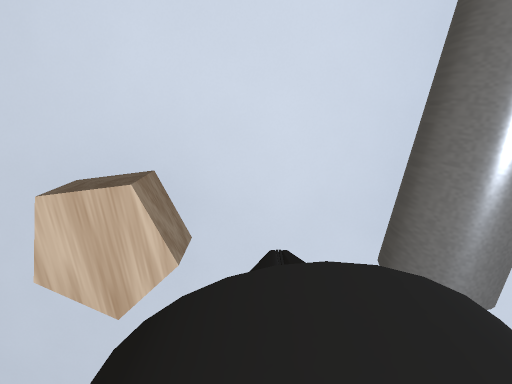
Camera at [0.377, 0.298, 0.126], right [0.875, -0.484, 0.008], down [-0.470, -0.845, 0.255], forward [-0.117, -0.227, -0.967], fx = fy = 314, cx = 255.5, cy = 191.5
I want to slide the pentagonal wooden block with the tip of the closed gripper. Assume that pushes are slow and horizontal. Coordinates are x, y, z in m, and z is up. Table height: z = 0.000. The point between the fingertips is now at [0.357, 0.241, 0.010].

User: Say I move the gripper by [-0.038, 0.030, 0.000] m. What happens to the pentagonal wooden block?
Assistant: It slides along with almost no turn.

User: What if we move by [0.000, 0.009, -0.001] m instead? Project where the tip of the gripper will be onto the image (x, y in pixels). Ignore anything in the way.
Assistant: [268, 245]

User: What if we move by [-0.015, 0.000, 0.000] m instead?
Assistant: [246, 278]

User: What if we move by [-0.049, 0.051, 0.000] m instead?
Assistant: [103, 213]

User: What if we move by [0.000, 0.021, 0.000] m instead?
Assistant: [253, 221]
